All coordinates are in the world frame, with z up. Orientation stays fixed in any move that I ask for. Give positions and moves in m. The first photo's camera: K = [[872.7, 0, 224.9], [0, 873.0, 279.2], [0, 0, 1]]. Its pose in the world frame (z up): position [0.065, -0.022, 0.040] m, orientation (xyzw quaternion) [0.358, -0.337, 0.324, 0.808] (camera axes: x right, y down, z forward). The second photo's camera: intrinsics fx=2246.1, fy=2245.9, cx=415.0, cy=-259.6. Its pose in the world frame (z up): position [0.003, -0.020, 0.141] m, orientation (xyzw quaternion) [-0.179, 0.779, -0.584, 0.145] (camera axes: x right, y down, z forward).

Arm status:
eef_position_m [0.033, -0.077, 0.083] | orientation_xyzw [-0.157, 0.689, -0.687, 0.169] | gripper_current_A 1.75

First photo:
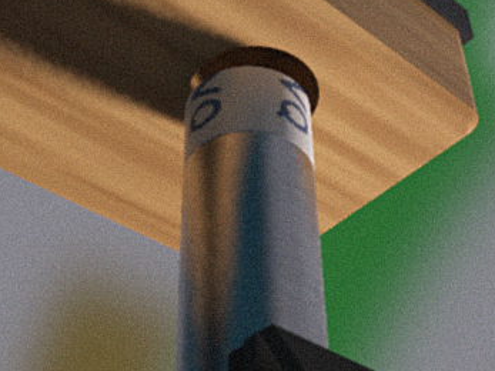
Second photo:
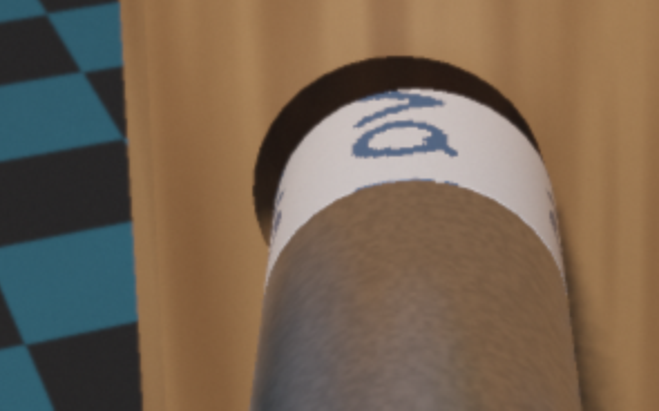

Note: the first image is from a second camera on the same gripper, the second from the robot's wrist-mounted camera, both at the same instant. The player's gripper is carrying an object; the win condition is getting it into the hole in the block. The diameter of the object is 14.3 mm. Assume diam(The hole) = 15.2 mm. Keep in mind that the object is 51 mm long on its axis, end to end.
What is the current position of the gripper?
[0.033, -0.077, 0.083]
